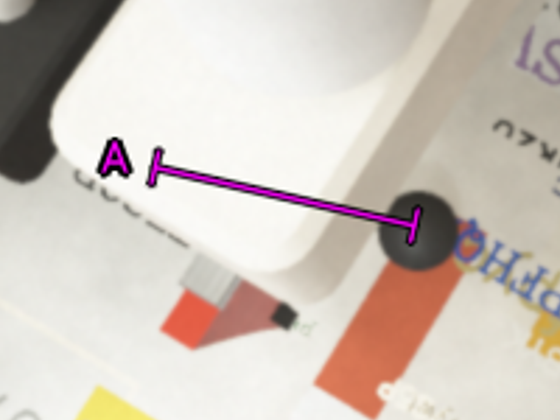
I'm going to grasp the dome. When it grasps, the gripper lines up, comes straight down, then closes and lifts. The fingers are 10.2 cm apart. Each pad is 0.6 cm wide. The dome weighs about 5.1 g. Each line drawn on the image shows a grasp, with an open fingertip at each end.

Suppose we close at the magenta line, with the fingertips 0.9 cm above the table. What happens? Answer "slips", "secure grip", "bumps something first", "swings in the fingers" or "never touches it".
bumps something first
